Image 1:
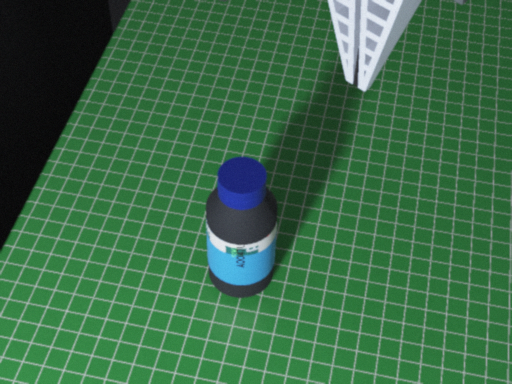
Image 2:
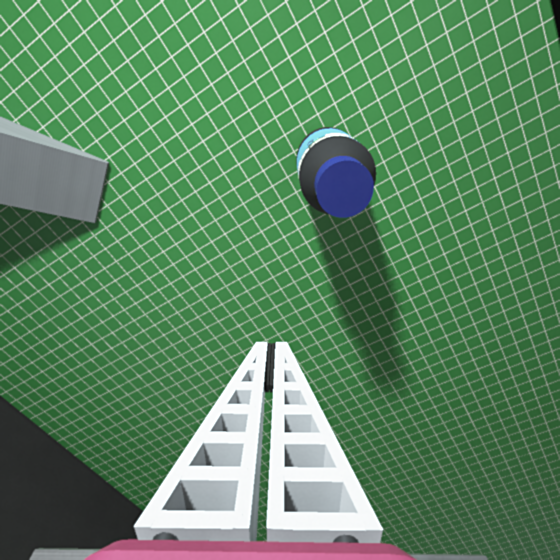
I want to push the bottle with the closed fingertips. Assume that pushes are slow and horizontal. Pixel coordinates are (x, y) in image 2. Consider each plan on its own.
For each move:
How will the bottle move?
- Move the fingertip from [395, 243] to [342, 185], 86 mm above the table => It starts to tip over.
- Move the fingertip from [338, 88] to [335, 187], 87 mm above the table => It starts to tip over.
